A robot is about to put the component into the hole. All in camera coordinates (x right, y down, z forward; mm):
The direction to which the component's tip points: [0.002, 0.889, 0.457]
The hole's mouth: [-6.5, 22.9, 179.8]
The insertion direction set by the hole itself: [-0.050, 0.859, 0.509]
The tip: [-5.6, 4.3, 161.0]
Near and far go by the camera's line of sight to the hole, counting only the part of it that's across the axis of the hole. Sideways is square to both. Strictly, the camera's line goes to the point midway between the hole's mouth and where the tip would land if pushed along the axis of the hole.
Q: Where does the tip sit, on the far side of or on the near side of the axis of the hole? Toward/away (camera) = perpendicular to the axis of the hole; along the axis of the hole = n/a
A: near side

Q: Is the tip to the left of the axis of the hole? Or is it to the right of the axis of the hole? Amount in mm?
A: left, 0.5 mm

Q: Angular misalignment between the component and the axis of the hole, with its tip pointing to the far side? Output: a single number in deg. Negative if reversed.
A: -3

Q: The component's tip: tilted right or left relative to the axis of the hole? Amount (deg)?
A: right, 3°
